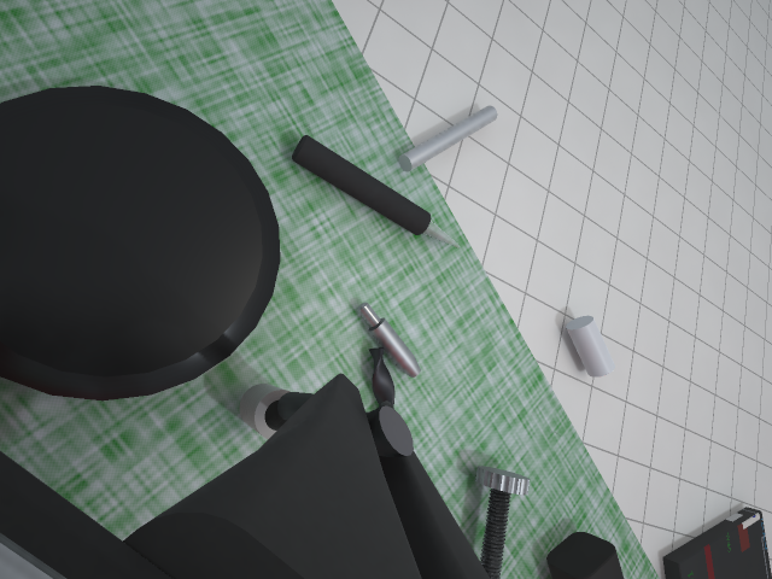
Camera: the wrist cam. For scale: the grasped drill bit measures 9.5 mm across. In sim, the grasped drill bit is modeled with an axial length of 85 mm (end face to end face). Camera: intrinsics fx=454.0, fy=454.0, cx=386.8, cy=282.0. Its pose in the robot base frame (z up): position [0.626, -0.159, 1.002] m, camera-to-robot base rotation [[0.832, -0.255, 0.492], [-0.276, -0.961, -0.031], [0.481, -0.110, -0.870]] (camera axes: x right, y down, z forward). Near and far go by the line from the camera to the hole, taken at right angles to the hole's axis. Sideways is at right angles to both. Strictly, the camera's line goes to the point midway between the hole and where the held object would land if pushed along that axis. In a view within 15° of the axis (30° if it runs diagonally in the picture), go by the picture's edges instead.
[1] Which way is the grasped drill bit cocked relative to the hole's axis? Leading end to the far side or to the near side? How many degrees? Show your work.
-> If it were straight, the grasped drill bit would be seen about 19° from end-on
It's seen about 12° from end-on
Its tail end leans 19 - 12 = 7° to the near side, so its leading end points to the far side
Final answer: 7° to the far side
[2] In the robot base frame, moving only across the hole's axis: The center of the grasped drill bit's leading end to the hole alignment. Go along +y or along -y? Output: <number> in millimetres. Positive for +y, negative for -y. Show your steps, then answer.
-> Move toward the bottom of the picture ≈ 4.1 mm, along [-0.72, -0.70, 0.00]
Move to the far side ≈ -1.2 mm, along [0.70, -0.72, 0.00]
y: 4.1 × -0.7 + -1.2 × -0.72 = -2.0 mm
Final answer: -2.0
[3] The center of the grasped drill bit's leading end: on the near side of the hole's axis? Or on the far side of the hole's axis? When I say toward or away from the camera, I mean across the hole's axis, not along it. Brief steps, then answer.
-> Leading end at (291, 406), hole at (279, 415)
Gap along the axis ≈ 2.9 mm
Pushed straight in, it lands at (288, 405)
Its miss has a component of 3.3 px to the far side
Scale that way ≈ 2.82 px/mm
Offset = 3.3 / 2.82 = 1.2 mm
Final answer: far side
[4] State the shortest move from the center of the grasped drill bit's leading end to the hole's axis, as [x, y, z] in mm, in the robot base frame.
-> [-3.7, -2.0, 0.0]
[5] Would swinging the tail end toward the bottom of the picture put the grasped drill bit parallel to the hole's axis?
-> yes
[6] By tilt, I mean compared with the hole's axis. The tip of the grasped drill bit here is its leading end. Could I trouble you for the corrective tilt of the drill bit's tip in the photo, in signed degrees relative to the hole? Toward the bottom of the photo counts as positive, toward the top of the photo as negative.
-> -2°
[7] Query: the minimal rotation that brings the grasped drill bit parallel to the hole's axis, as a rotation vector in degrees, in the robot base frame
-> [6, 3, 0]
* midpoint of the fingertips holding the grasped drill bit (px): (359, 415)
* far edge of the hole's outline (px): (292, 421)
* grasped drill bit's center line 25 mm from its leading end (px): (309, 410)
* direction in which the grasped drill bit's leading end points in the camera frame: [-0.40, 0.20, 0.90]
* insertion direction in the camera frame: [-0.48, 0.11, 0.87]
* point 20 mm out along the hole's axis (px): (298, 424)
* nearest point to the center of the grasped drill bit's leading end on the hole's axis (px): (282, 416)
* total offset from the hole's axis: 4.2 mm
